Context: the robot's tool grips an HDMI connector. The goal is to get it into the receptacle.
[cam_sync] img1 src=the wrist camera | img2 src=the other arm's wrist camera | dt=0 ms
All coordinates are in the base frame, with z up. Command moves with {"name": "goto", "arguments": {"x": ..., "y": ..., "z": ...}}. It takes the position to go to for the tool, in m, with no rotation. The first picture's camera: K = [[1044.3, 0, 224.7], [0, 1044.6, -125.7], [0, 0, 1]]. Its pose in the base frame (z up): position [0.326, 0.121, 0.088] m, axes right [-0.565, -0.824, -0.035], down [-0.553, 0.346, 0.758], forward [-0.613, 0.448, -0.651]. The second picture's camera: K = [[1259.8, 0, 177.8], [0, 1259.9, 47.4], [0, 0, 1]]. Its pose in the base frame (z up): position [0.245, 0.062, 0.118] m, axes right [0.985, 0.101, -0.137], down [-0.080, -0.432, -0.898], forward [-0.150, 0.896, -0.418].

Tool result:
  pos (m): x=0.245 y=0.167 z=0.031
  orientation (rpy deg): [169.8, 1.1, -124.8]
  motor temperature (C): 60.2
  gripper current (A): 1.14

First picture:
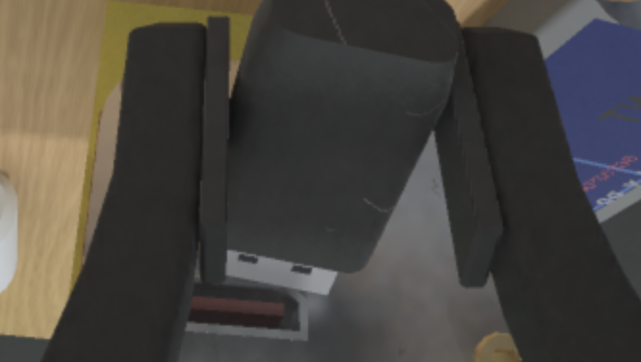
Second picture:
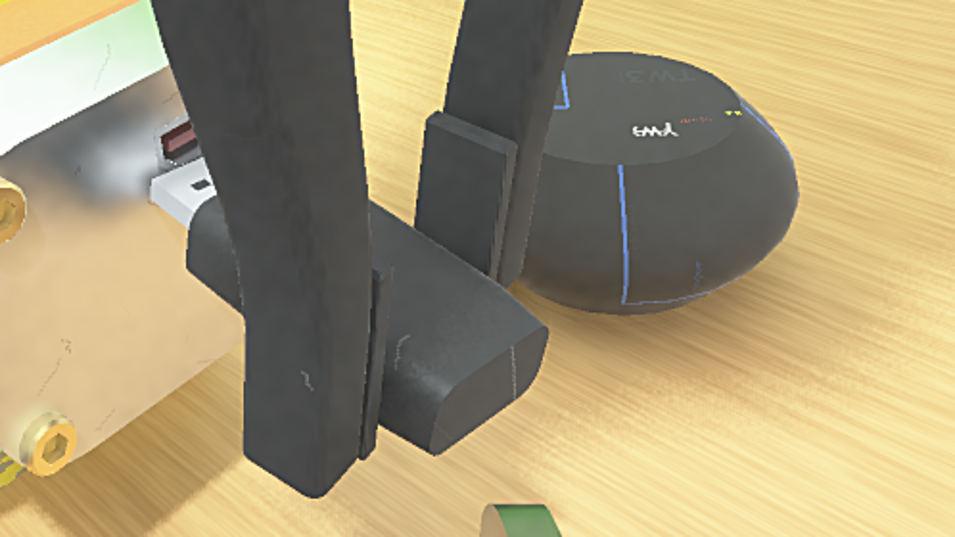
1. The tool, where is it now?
x=0.245 y=0.167 z=0.031

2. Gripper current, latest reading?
1.14 A

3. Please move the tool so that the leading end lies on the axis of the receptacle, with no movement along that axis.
{"name": "goto", "arguments": {"x": 0.247, "y": 0.170, "z": 0.035}}
